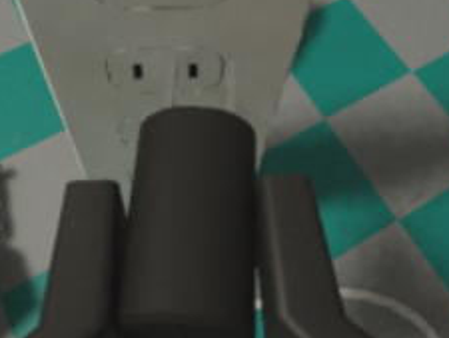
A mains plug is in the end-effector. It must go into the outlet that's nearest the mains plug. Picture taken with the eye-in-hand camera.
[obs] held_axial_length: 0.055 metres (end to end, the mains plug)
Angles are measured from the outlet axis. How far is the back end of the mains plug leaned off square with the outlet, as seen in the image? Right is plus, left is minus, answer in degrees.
-5°
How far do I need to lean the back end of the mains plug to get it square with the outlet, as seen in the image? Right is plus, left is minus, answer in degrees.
5°
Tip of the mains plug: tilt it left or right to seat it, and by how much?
Left by 5°
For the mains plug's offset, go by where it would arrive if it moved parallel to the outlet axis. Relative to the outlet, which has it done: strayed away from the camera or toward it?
toward
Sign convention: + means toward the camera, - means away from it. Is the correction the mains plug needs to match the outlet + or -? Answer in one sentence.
The correction is -.
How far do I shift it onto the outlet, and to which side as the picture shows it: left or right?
8.4 mm to the left
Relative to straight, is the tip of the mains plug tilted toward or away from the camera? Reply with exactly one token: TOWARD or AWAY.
AWAY
